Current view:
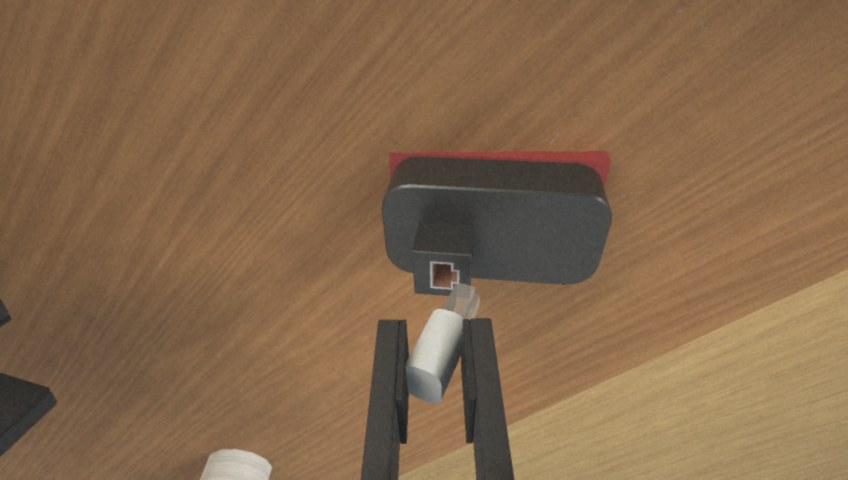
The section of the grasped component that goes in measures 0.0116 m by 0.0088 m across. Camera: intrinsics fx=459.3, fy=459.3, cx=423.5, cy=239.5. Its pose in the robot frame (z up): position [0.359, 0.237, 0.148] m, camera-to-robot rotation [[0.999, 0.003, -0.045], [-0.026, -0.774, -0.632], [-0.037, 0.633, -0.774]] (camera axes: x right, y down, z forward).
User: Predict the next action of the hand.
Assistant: Tilt the grasped component's rear end 15 deg right and 3 deg closer to the camera, pivoting on its tip. Shift the grasped component 9 mm left and 1 mm closer to the camera. Then guide it straight in.

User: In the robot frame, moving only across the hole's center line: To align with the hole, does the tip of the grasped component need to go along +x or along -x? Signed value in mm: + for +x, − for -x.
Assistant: -9

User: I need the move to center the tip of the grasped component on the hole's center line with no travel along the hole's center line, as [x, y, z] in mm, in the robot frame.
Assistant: [-9.2, 1.3, -0.9]

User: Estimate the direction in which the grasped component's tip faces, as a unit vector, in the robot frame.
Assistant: [0.36, 0.03, -0.93]
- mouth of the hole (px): (441, 275)
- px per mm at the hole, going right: 2.7
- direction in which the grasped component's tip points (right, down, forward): [0.40, -0.61, 0.68]
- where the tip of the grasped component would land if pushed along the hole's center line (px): (466, 280)
